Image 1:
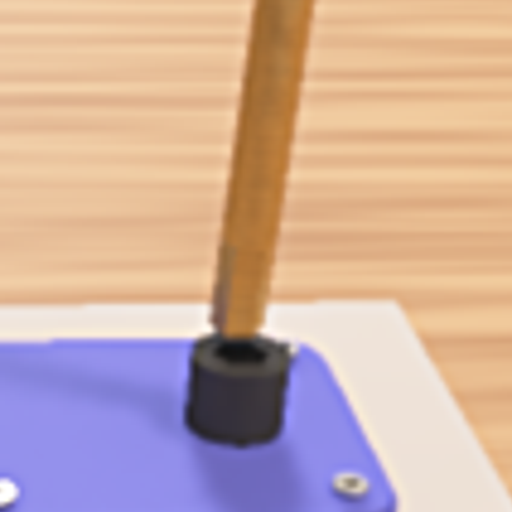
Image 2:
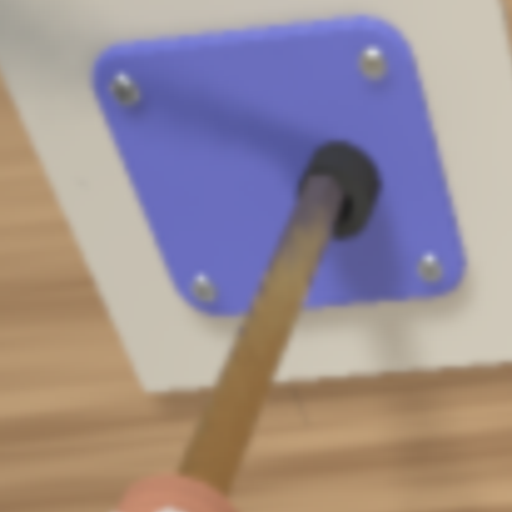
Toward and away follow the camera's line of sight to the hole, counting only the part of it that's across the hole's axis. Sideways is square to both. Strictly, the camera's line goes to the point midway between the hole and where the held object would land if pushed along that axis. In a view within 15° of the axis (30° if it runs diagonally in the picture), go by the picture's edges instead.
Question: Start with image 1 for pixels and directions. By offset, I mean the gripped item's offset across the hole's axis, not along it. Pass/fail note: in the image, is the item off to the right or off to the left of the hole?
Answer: Off to the left
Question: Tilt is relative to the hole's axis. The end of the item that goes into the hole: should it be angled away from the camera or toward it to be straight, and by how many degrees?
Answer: Away from the camera, 3.2°
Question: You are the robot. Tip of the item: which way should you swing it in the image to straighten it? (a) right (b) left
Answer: a
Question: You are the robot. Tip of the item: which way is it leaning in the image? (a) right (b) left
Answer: b
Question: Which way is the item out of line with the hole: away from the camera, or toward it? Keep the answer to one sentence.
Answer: It is out of line away from the camera.
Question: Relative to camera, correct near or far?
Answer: Near
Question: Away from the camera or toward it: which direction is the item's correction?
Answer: Toward the camera.
